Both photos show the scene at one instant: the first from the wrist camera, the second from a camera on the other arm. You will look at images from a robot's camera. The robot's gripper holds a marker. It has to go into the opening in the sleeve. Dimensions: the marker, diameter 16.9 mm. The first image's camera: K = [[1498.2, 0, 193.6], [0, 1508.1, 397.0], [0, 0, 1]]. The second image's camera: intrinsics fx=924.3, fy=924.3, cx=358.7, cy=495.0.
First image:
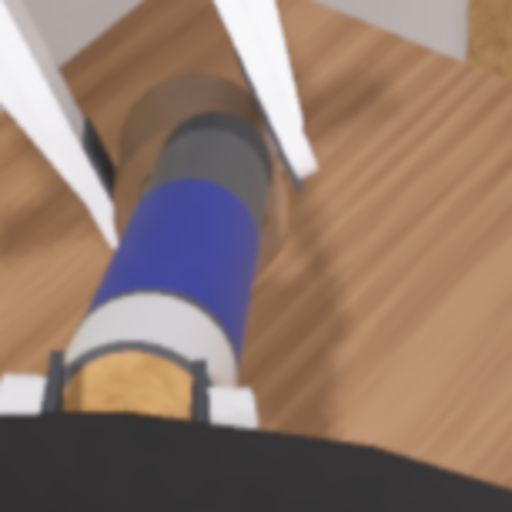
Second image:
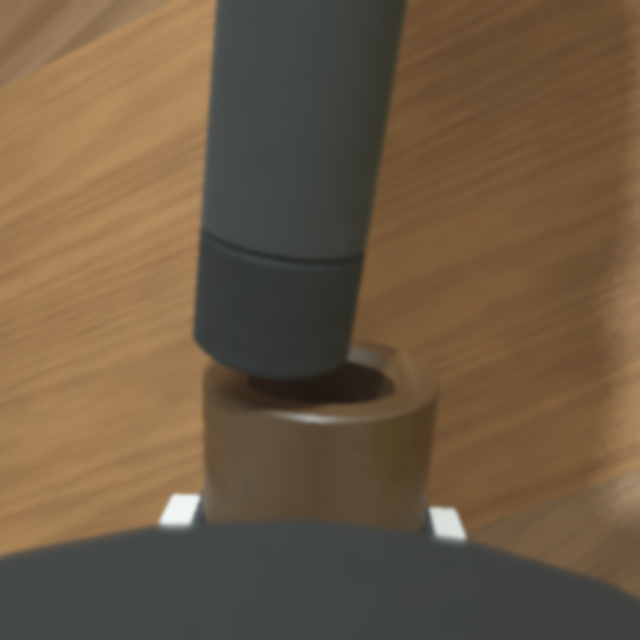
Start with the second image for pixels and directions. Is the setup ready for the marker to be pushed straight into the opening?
No. Tilt the marker's rear end 5.0° to the left and 3.7° away from the viewer, pivoting on its leading end. Move the marker 6 mm to the right and 7 mm away from the viewer. Then push it straight in.
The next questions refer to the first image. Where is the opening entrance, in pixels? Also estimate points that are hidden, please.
(201, 213)
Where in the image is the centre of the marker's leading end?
(216, 166)
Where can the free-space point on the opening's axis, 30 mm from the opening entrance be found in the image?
(205, 278)
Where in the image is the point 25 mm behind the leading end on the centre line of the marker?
(201, 212)
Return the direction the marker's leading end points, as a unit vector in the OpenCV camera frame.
[0.09, -0.39, 0.92]
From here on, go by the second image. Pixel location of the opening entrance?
(322, 371)
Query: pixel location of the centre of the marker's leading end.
(270, 349)
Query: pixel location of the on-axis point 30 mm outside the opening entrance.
(336, 93)
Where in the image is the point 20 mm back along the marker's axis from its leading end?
(293, 158)
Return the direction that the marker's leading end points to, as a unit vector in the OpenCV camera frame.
[-0.16, 0.84, 0.52]
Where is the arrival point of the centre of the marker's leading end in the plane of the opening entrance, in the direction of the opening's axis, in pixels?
(269, 390)
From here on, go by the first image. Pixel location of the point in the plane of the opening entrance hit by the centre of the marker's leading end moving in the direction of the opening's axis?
(215, 158)
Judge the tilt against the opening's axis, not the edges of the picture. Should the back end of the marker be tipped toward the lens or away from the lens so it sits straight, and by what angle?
Away from the lens, 1.5°
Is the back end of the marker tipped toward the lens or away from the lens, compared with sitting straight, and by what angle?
Toward the lens, 1.5°
